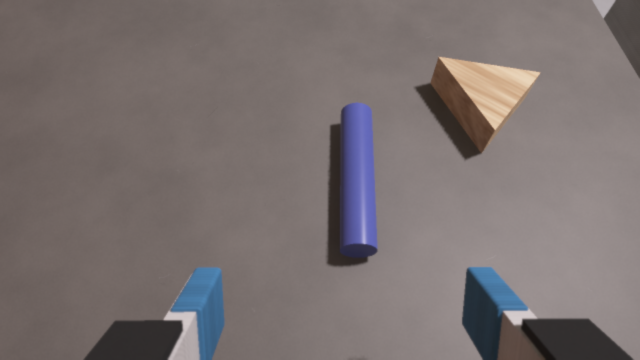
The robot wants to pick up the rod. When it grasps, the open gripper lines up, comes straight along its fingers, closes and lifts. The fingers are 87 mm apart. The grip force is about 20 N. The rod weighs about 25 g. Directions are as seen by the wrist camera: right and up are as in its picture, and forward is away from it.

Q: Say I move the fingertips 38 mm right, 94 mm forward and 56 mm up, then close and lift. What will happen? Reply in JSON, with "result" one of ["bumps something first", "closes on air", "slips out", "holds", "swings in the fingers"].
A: {"result": "holds"}

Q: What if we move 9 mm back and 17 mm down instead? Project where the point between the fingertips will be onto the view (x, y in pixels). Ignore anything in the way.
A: (345, 354)

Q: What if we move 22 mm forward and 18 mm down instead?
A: (340, 325)

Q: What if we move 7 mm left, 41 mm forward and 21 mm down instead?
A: (322, 318)

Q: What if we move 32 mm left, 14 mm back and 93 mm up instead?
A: (249, 27)

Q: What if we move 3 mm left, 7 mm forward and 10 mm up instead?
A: (335, 266)

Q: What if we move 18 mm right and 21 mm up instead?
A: (393, 239)

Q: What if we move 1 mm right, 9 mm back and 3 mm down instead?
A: (347, 312)

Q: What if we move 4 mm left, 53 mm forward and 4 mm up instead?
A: (330, 258)
